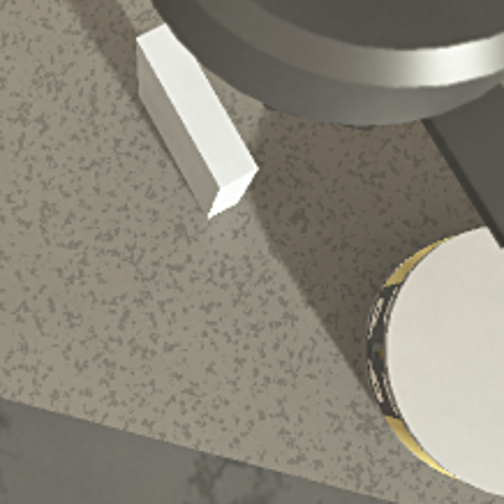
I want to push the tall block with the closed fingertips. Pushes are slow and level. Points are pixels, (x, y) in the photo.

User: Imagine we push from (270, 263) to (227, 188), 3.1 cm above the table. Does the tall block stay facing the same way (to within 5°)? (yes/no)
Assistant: yes
